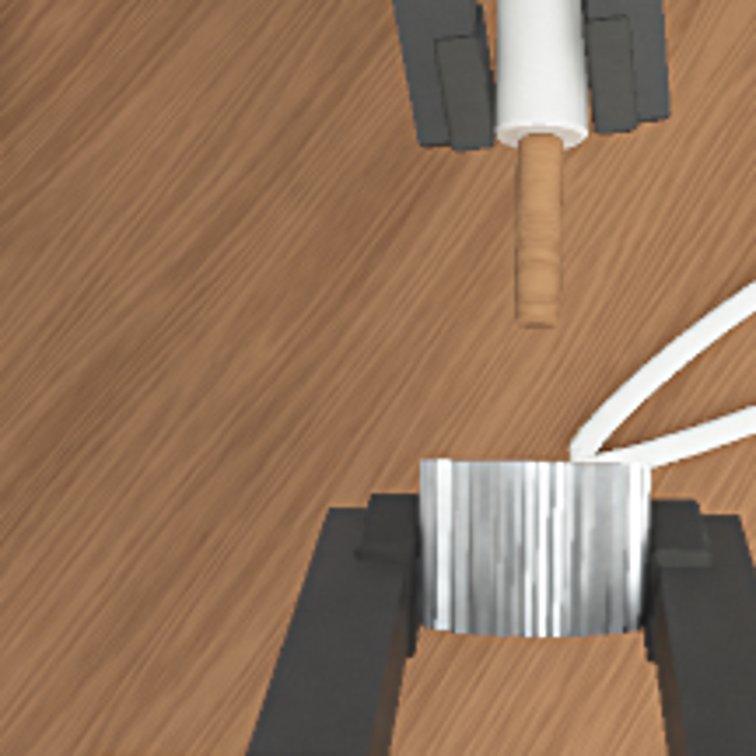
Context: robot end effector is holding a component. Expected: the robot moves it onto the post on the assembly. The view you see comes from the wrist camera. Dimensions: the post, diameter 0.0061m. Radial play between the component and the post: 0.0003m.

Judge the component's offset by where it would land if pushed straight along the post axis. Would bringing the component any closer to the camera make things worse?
Yes
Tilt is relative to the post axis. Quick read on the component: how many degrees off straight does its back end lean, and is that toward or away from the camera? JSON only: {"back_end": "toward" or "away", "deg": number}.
{"back_end": "away", "deg": 6}
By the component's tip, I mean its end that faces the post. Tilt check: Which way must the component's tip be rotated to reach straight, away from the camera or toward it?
The tip must be rotated 6° away from the camera.
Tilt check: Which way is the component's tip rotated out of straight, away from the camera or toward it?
The tip is rotated 6° toward the camera.
